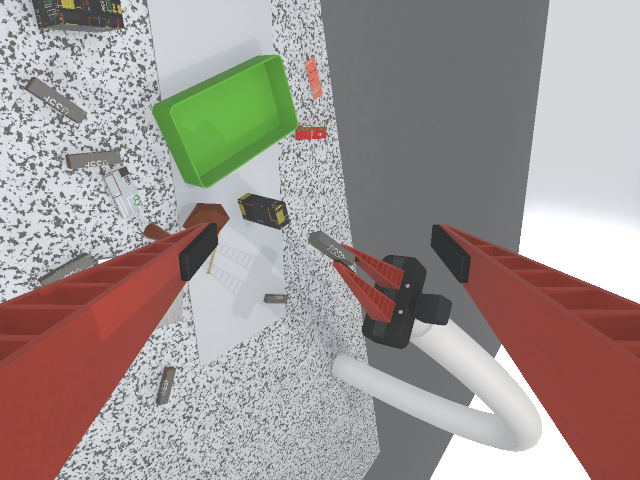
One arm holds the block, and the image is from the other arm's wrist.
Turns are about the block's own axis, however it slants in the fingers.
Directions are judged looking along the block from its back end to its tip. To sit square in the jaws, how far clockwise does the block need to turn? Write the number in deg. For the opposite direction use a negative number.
-11
